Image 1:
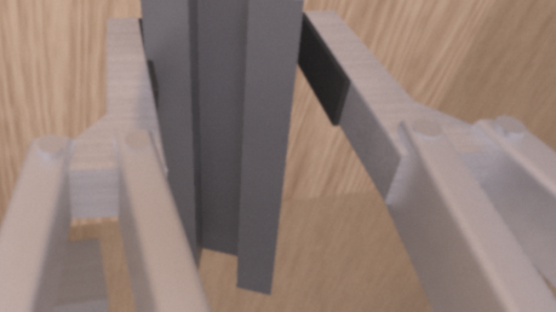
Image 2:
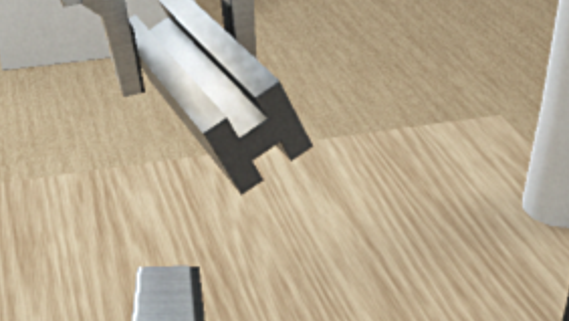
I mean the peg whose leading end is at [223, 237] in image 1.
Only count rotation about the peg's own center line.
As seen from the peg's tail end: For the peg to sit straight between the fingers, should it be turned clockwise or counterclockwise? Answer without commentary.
Counterclockwise
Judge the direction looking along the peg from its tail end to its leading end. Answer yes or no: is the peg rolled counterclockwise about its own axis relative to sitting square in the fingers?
No
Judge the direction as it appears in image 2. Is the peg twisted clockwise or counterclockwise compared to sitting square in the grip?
Counterclockwise
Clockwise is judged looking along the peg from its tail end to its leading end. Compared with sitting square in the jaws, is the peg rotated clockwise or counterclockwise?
Clockwise
